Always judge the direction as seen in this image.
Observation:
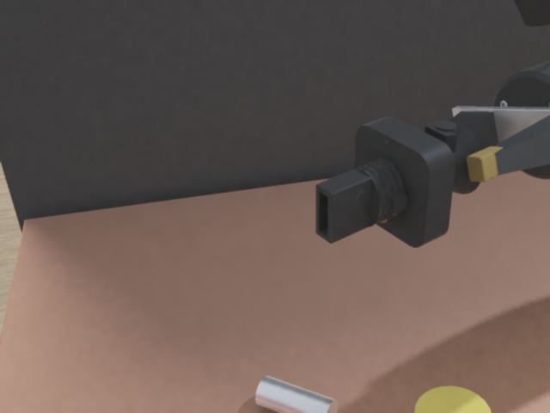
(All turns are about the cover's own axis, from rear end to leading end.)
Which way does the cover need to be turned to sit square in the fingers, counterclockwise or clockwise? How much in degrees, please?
counterclockwise, 20°

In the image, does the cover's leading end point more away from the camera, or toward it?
toward
